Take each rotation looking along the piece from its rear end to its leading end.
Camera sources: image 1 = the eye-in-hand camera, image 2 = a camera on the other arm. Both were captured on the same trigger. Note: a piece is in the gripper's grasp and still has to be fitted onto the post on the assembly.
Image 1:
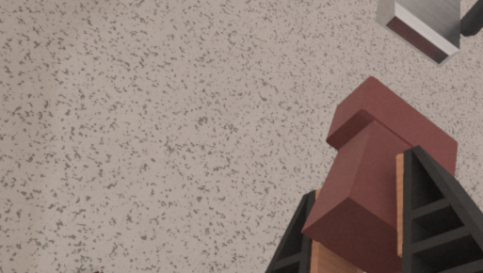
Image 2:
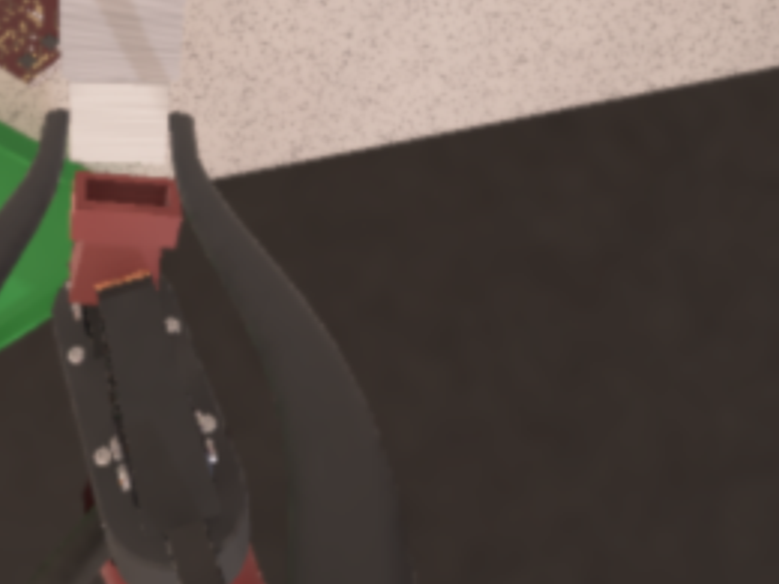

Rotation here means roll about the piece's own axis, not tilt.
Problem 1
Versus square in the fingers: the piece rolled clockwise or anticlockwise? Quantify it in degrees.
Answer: Anticlockwise, 15°
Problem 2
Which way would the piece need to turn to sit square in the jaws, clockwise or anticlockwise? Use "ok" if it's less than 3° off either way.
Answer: Clockwise
